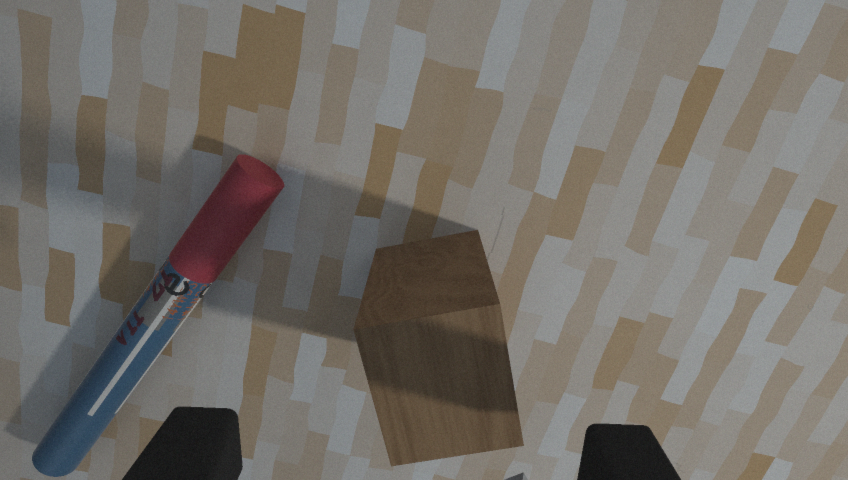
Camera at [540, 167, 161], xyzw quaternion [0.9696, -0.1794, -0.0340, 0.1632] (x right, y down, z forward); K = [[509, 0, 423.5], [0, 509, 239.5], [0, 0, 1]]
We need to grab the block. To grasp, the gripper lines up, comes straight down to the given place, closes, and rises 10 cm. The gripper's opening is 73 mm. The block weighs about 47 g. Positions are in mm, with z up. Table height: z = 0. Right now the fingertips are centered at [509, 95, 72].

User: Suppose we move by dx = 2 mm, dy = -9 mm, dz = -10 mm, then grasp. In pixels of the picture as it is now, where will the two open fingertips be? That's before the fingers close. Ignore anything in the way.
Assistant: [280, 438] and [587, 451]

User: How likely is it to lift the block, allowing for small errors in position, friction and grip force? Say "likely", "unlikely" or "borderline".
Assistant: unlikely
